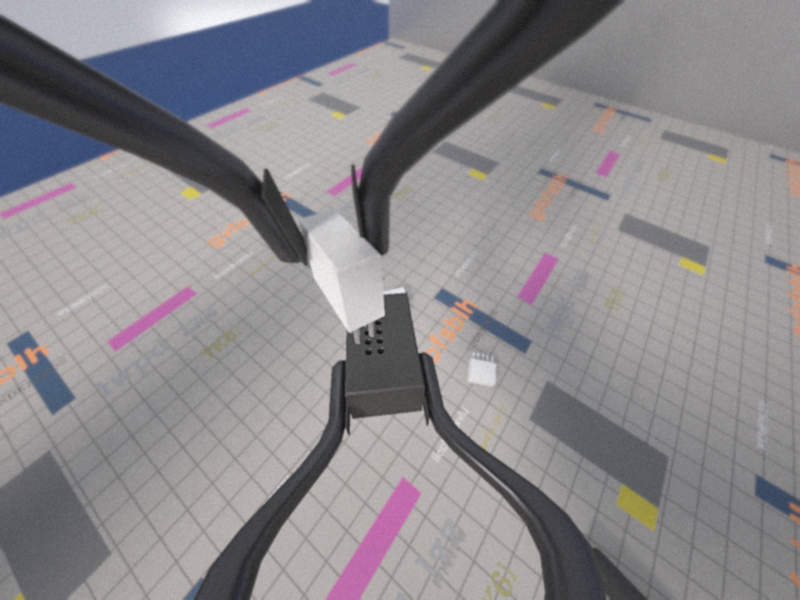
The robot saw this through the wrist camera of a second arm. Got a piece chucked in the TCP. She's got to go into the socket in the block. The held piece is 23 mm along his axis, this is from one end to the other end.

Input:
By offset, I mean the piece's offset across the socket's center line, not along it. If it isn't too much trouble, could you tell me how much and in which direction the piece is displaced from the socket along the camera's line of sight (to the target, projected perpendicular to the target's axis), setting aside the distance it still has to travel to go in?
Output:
8 mm toward the camera

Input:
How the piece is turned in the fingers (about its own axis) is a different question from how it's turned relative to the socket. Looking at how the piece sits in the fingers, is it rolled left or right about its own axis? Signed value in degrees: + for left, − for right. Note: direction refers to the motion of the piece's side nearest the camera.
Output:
-26

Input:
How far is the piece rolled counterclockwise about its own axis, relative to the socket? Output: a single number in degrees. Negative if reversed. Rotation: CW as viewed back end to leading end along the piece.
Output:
26

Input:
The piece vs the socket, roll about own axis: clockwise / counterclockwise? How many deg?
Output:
Counterclockwise, 26 degrees

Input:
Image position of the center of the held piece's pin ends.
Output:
(351, 317)

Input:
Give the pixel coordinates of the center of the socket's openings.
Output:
(373, 331)

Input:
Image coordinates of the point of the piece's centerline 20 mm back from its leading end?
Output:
(338, 248)

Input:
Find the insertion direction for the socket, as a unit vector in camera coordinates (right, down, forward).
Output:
[0.00, 0.69, 0.72]

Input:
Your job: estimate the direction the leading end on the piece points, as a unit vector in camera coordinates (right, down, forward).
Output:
[0.00, 0.69, 0.72]

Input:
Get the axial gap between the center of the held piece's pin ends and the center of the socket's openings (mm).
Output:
17 mm

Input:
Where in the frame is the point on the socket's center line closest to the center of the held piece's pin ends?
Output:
(369, 292)
